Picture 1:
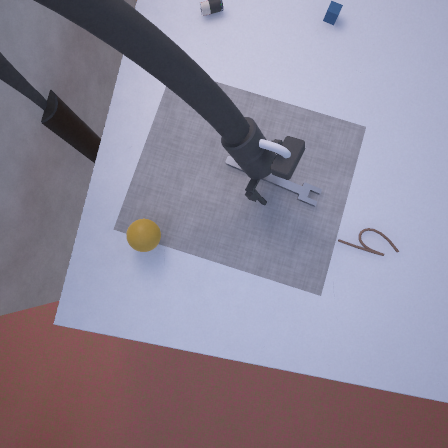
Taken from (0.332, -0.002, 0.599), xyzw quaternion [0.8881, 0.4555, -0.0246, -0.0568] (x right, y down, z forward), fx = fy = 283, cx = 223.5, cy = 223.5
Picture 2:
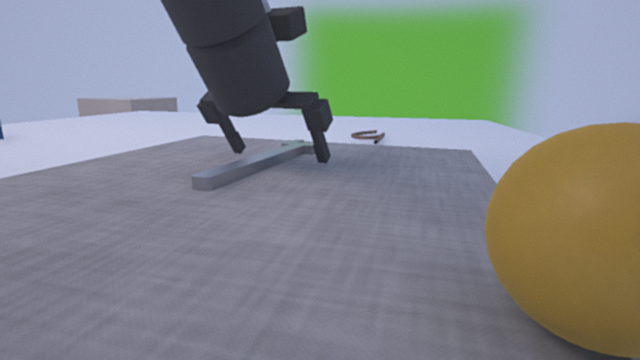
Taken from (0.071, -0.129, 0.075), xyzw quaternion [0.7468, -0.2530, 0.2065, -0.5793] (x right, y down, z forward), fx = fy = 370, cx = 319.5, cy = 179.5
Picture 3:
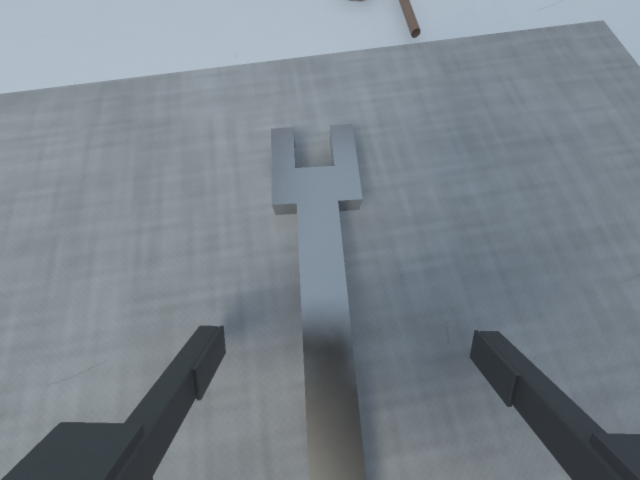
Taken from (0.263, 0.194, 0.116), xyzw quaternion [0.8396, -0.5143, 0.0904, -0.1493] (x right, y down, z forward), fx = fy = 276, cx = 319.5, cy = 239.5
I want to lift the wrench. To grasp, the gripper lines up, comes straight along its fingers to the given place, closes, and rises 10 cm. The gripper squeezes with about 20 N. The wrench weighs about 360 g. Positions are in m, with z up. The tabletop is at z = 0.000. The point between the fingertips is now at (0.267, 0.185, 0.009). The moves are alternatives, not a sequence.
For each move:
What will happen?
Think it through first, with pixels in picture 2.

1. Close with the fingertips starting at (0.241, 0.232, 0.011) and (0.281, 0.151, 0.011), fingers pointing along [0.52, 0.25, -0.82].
Open fingertips: (235, 148) and (311, 156)
Their height above the table: 0.011 m
Way in: clear.
The fingers overlap it by 0.004 m from their tips.
Width at the pads: 0.018 m
Once gripped, the pads press on it about 5° from head-on.
Weight: about 360 g
Center of mass: (274, 157)
The pads can hold that.
Answer: It's held firmly, and lifts cleanly.

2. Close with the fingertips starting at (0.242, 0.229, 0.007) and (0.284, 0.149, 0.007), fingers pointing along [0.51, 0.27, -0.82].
Open fingertips: (237, 151) and (314, 159)
Their height above the table: 0.007 m
Way in: clear.
The fingers overlap it by 0.008 m from their tips.
Width at the pads: 0.018 m
Once gripped, the pads press on it about 5° from head-on.
Weight: about 360 g
Center of mass: (274, 157)
The pads can hold that.
Answer: It's held firmly, and lifts cleanly.
